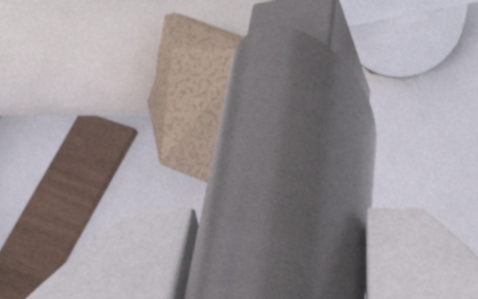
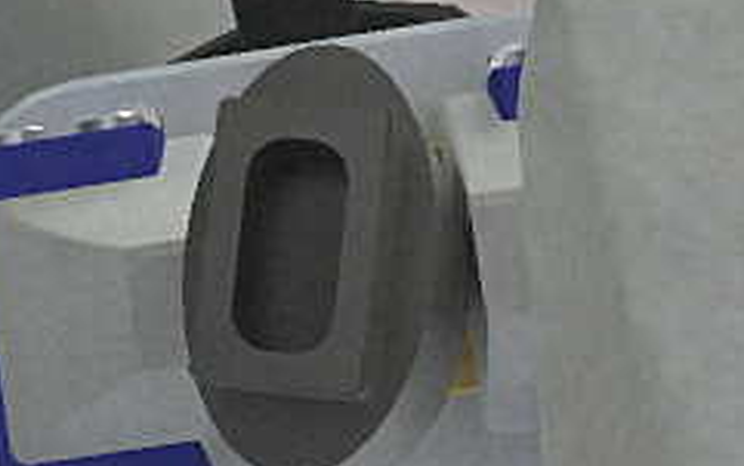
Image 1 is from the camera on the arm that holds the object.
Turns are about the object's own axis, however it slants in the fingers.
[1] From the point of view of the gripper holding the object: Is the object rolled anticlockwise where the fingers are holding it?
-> Yes
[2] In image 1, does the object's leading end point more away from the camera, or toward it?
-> Away
